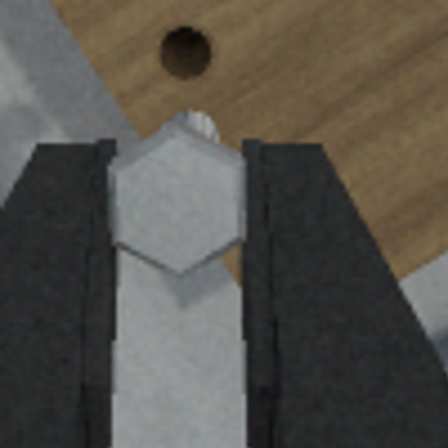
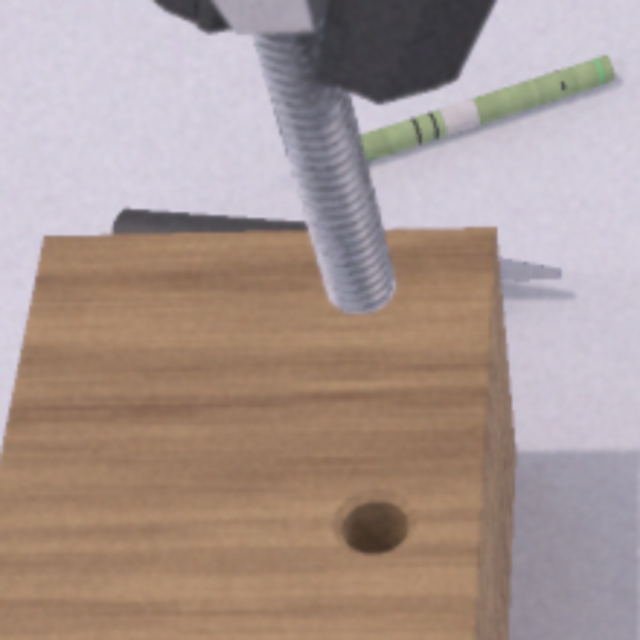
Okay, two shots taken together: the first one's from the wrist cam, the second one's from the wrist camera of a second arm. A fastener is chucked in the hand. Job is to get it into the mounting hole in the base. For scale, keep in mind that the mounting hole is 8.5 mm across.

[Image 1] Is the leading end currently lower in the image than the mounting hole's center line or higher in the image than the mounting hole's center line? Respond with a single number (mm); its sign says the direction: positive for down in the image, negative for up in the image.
5.0

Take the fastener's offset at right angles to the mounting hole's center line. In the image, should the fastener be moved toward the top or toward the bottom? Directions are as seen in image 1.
Top

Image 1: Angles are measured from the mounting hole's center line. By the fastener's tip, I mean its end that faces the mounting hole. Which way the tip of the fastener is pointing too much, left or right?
It points too much to the right.

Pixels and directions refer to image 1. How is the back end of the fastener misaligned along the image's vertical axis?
Tilted up
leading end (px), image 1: [189, 139]
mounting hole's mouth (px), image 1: [185, 54]
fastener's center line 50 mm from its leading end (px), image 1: [178, 199]
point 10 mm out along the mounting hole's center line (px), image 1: [185, 66]
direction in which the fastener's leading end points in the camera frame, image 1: [0.03, -0.04, 1.00]
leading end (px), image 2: [362, 288]
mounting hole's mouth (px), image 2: [374, 522]
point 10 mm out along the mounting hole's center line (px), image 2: [365, 470]
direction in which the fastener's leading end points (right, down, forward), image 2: [0.11, 0.41, 0.91]
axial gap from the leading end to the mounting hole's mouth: 36.3 mm
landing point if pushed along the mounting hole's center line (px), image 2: [395, 494]
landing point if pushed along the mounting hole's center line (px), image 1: [187, 85]

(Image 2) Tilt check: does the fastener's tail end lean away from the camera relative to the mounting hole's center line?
no

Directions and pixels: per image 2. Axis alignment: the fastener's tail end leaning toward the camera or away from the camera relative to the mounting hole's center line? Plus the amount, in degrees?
toward, 6°

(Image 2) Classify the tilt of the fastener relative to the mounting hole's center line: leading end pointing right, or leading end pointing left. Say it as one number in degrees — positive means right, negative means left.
4
